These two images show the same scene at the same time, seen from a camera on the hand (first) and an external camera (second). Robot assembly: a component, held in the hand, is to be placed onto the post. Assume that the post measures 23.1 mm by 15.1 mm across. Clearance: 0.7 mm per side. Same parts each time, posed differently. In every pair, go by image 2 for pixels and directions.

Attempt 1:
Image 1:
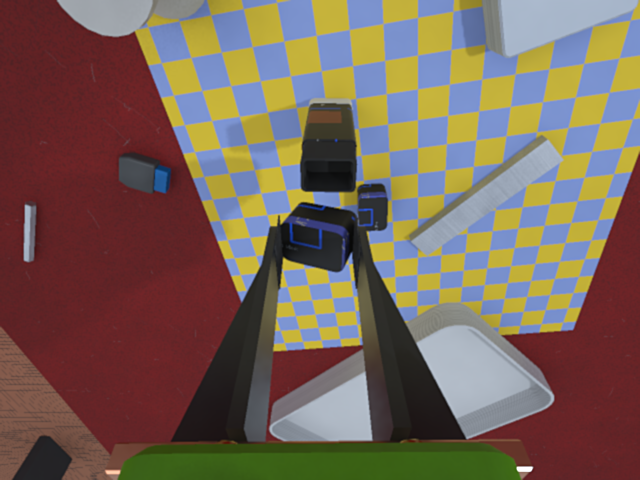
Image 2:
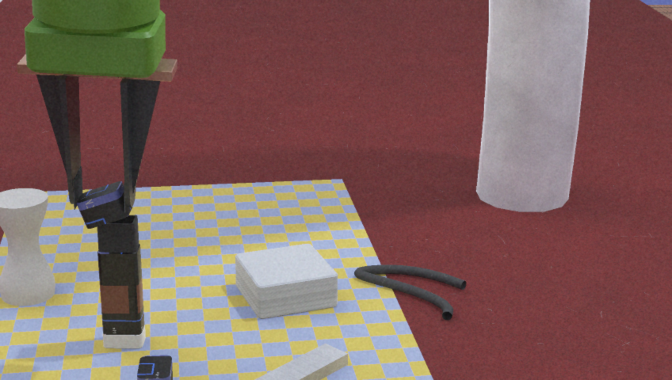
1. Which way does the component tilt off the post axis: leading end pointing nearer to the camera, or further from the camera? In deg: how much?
Nearer, 4.6°
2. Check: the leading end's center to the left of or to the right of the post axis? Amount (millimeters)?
Left, 4 mm
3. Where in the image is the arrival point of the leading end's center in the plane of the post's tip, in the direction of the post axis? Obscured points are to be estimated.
(111, 231)

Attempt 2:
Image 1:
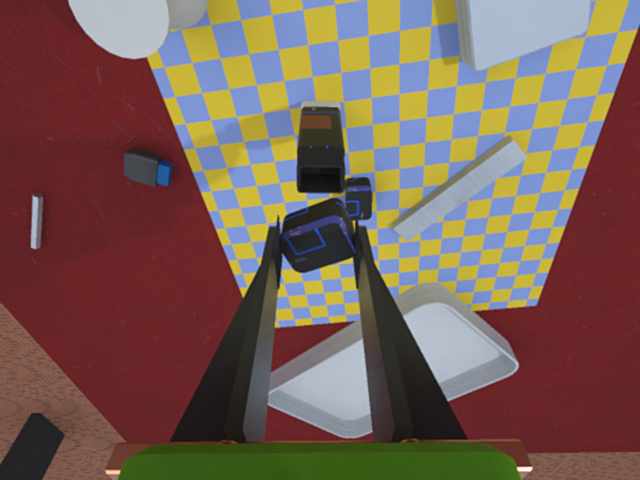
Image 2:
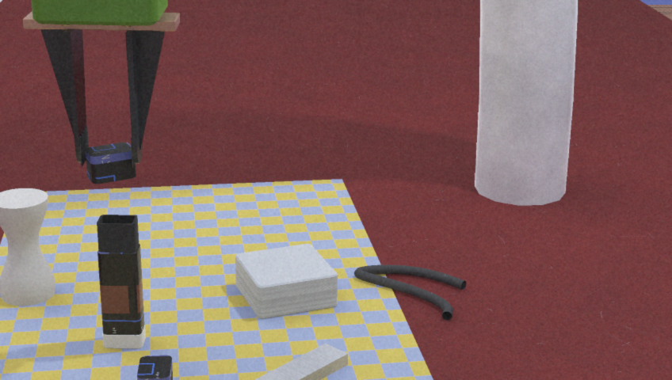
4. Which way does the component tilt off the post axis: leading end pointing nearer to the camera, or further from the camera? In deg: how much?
Nearer, 0.4°
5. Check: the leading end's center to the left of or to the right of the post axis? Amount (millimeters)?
Left, 2 mm
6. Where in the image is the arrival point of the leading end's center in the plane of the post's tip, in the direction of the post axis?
(114, 221)

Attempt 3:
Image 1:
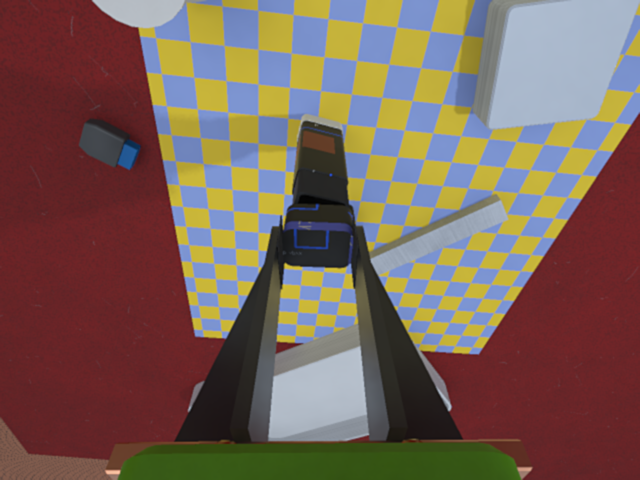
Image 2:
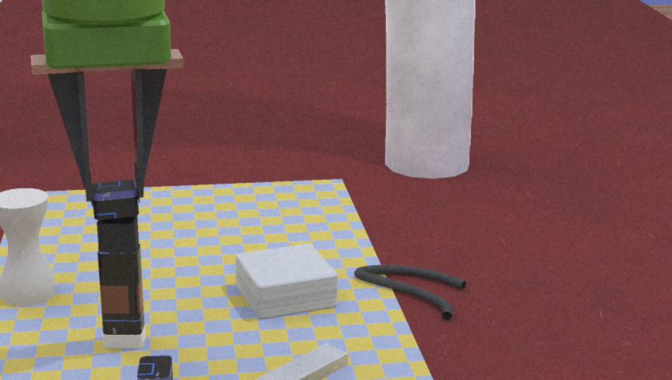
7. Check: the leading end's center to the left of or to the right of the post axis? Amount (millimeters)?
0 mm
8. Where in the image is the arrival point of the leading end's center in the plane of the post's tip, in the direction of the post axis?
(116, 220)

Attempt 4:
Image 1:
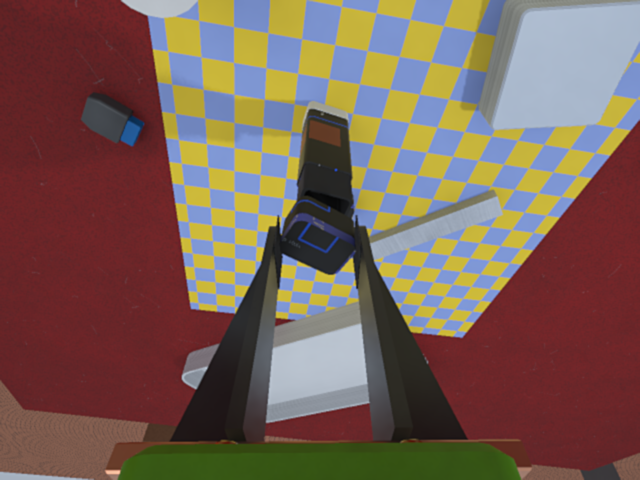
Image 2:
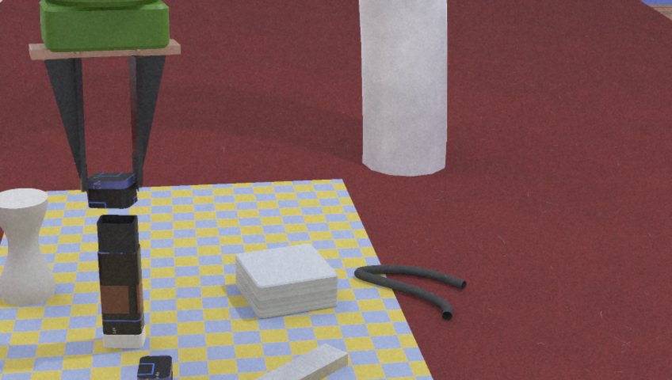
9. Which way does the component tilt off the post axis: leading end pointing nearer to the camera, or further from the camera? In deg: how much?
Nearer, 5.1°
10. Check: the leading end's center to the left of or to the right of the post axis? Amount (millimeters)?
Left, 2 mm
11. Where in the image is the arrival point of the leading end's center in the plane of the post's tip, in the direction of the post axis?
(114, 220)

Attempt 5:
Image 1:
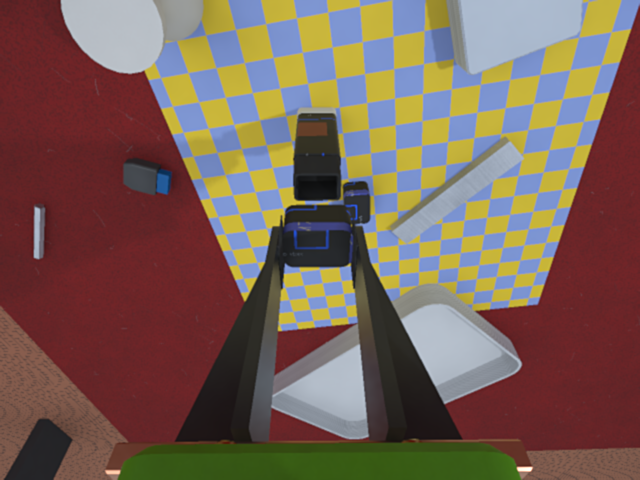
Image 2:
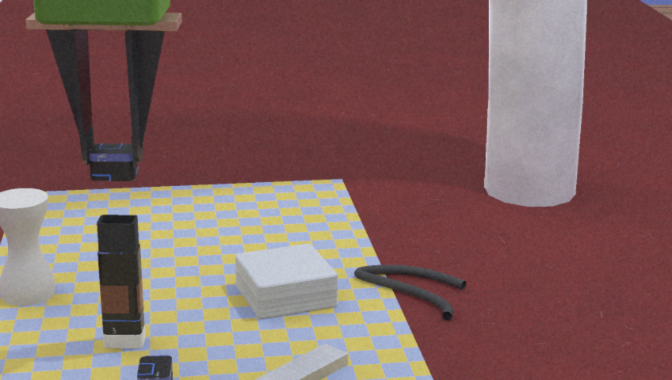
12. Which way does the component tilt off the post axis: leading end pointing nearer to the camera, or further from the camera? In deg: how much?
0.0°
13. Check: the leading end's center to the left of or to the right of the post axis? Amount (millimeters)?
0 mm
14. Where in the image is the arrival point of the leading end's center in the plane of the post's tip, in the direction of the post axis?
(117, 219)

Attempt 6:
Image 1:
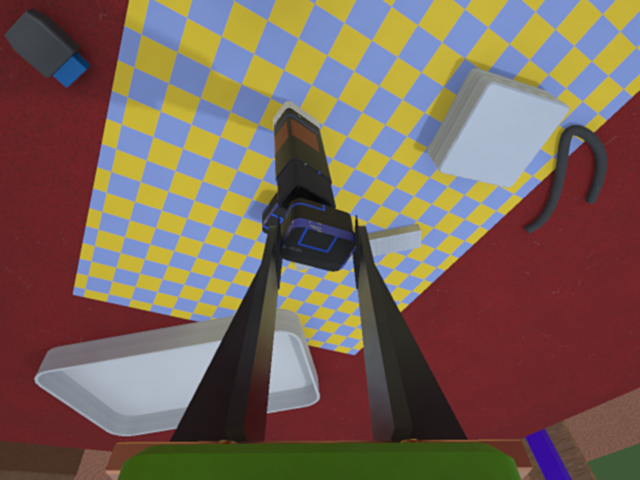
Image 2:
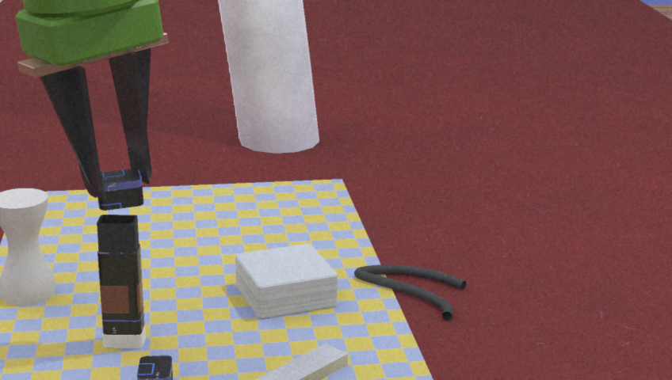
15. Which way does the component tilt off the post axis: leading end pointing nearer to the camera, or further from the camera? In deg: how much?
Further, 2.9°
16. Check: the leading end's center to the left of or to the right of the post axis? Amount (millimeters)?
Right, 3 mm
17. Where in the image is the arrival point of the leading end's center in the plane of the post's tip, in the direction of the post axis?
(121, 218)
